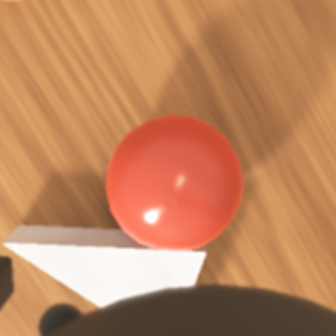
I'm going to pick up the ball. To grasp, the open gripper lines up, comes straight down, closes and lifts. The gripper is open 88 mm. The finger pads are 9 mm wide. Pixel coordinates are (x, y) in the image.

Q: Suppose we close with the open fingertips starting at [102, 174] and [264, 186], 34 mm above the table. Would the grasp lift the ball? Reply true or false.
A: true
